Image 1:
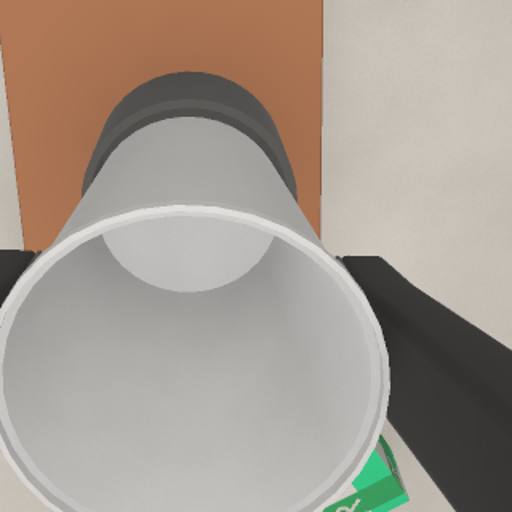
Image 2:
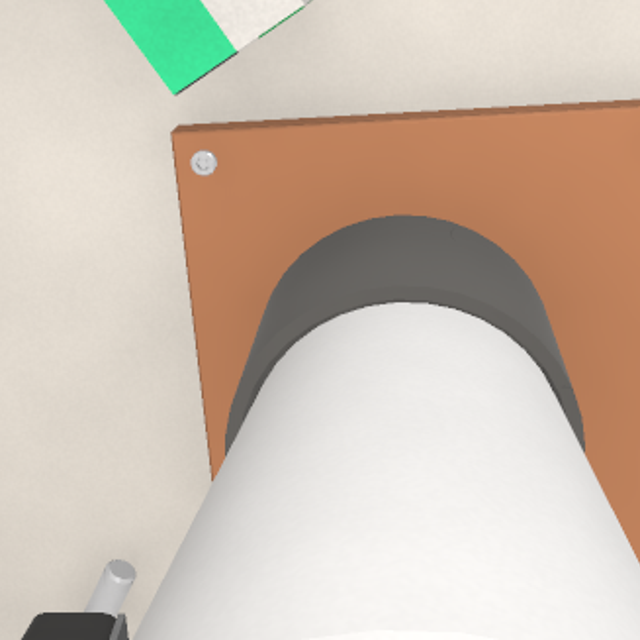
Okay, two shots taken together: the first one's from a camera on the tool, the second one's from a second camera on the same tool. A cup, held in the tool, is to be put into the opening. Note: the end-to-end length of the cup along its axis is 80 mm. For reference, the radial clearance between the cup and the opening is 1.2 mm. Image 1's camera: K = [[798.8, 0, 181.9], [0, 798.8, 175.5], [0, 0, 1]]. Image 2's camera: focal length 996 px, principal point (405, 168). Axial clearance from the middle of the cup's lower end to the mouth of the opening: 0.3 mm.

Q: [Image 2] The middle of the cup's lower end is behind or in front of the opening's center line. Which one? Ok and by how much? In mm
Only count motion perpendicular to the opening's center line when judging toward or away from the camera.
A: in front, 0.9 mm
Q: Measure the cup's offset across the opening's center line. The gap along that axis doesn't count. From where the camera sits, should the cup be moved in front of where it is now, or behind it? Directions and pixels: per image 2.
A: behind
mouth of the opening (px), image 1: (189, 205)
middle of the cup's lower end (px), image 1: (188, 208)
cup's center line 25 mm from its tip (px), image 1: (187, 249)
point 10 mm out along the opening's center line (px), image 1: (188, 219)
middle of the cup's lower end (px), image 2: (406, 450)
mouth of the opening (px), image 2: (405, 455)
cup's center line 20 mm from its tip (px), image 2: (406, 530)
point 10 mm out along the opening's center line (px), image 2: (405, 492)
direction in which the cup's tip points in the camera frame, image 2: [0.00, -0.25, 0.97]
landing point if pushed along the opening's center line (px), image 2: (406, 449)
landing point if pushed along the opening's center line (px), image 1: (188, 208)
